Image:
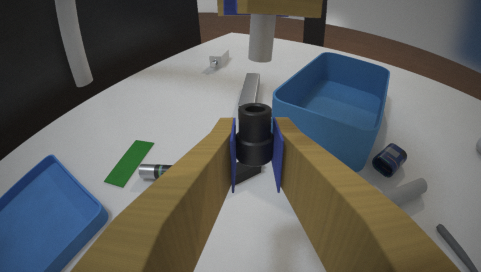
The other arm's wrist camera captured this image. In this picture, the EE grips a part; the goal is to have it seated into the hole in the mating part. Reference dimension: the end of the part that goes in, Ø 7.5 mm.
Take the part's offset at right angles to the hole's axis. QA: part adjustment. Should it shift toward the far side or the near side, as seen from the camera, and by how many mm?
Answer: Far side, 15.0 mm
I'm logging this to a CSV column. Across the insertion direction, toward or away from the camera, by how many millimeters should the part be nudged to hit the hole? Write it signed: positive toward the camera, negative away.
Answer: -15.0
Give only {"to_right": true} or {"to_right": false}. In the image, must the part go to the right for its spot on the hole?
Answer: {"to_right": false}
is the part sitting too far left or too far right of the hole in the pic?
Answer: too far right
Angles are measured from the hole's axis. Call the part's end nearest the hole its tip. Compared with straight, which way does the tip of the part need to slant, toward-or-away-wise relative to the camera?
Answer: Toward the camera
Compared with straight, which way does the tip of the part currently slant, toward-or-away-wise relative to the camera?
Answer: Away from the camera
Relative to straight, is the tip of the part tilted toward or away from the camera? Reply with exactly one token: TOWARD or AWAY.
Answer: AWAY
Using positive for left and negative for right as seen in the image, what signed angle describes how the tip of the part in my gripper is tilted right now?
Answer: 4°
